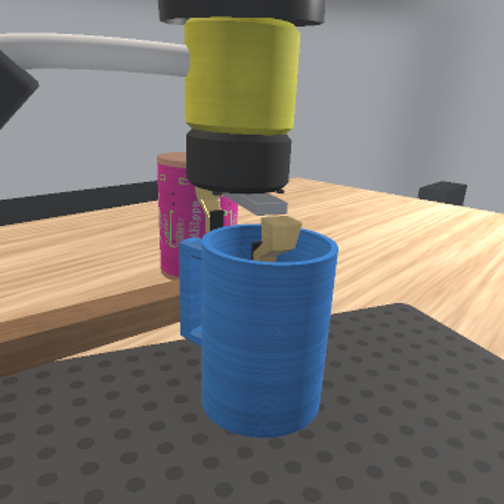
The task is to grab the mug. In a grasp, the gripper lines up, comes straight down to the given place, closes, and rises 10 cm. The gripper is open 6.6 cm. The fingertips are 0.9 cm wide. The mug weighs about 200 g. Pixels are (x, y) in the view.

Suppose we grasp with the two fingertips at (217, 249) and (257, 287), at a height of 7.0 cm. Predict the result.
It's held firmly, and lifts cleanly.
